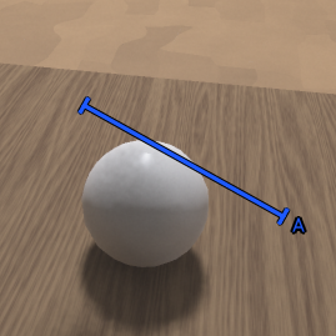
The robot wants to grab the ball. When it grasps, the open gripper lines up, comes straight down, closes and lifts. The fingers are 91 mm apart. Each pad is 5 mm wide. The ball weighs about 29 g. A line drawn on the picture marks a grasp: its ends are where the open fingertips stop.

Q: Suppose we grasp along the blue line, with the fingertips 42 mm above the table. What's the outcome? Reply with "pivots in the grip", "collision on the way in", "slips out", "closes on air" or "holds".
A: slips out
